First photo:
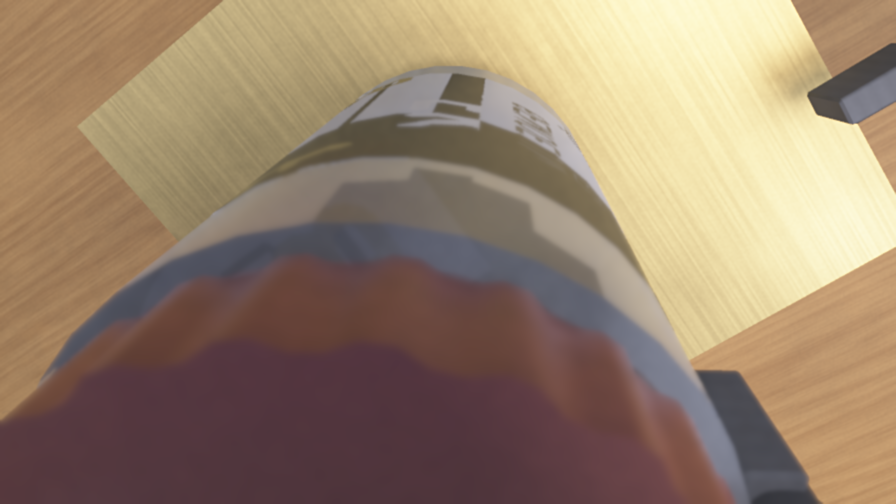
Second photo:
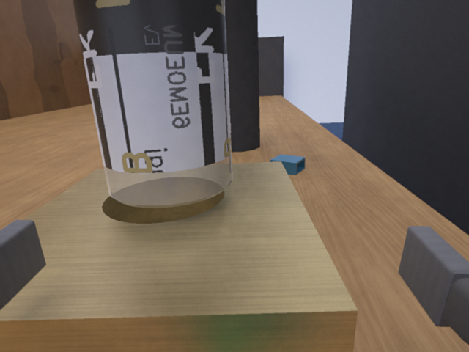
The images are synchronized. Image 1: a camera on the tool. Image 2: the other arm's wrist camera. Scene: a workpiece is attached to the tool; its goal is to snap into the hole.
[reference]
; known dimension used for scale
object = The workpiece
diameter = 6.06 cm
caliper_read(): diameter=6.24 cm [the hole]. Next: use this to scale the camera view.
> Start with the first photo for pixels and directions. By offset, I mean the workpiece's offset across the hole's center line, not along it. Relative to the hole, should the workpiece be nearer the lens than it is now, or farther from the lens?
Farther
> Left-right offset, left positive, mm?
1.3 mm
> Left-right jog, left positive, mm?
-1.3 mm
